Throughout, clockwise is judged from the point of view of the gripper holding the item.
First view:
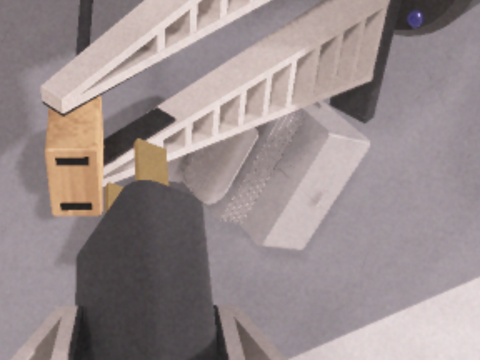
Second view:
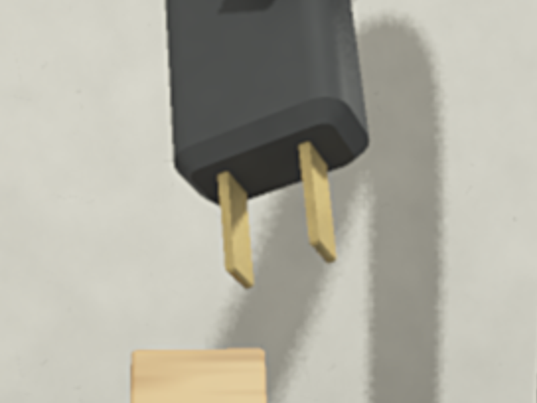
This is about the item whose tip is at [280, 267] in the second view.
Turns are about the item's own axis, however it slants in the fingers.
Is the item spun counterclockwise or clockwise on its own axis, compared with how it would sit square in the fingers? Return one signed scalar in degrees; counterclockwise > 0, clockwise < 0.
-28.5
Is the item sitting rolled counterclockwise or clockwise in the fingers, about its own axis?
clockwise
